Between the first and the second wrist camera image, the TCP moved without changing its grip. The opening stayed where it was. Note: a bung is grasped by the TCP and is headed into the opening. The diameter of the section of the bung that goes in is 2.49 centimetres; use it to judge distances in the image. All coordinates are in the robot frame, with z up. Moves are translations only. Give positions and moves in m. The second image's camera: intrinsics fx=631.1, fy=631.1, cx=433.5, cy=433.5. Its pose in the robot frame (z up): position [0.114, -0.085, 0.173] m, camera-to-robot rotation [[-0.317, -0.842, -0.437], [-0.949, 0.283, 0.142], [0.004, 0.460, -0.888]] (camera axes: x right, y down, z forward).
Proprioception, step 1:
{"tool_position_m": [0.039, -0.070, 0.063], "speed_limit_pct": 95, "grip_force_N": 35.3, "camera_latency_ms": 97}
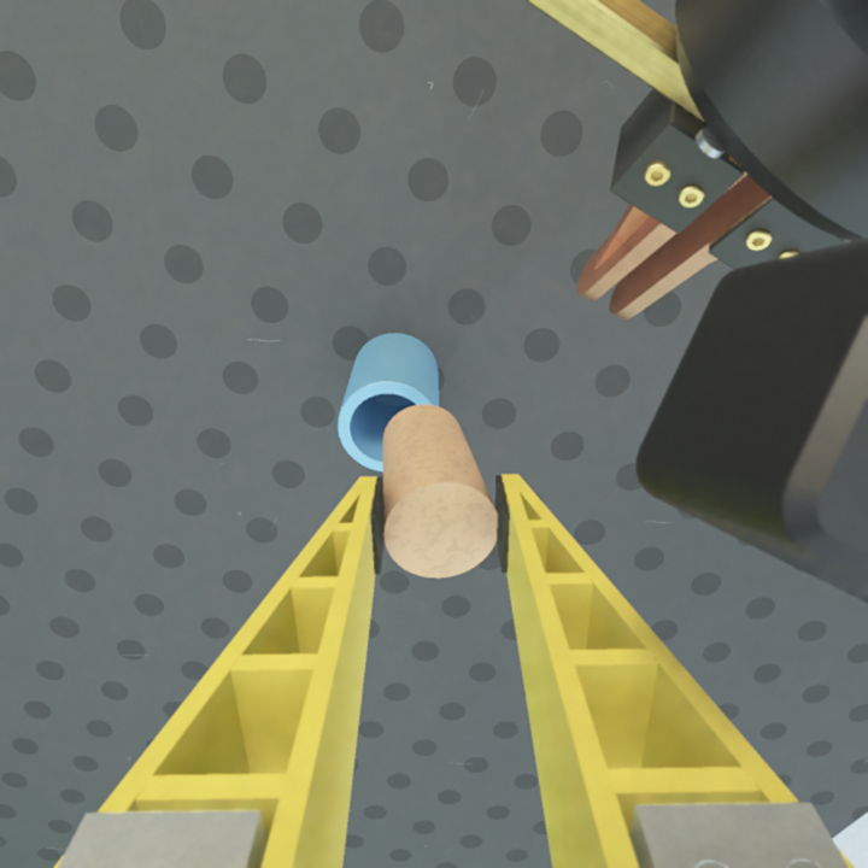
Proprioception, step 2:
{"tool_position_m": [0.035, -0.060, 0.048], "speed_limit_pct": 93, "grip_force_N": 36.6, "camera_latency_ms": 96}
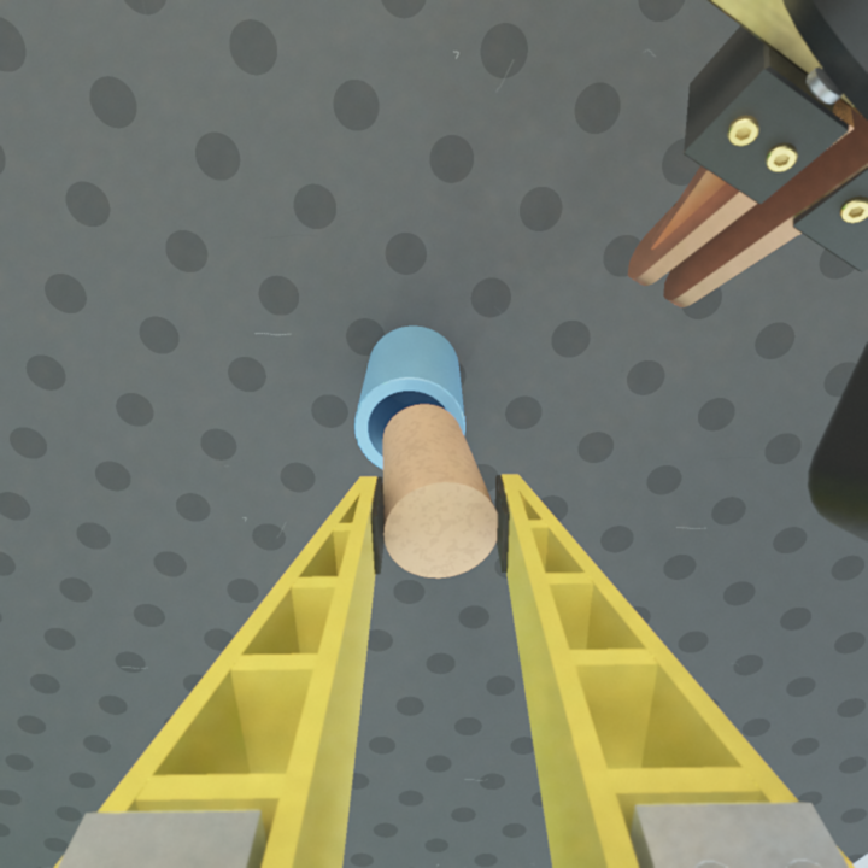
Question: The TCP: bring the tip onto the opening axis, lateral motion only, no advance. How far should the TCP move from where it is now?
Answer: [0.002, 0.004, 0.000]
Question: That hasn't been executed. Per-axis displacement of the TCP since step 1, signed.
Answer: [-0.004, 0.010, -0.015]
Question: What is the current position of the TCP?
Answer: [0.035, -0.060, 0.048]
